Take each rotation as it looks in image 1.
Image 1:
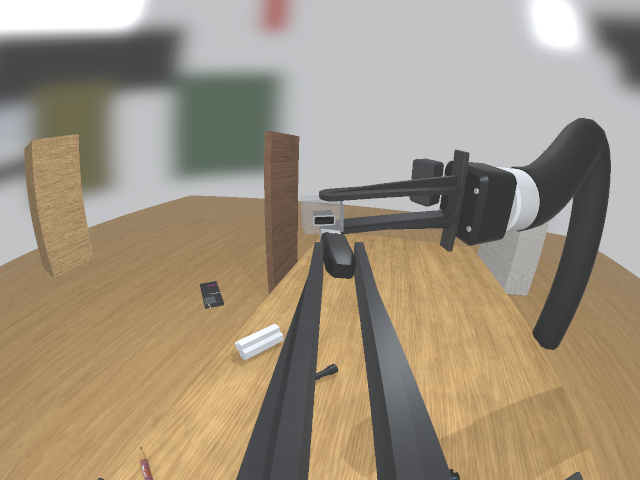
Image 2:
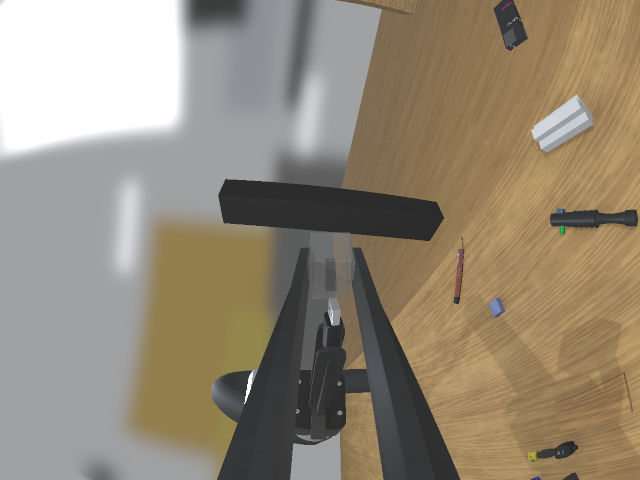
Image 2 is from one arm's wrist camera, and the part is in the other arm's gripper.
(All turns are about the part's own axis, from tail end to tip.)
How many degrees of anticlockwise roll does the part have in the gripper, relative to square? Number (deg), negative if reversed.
-11
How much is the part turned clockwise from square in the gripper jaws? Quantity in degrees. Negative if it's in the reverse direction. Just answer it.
11
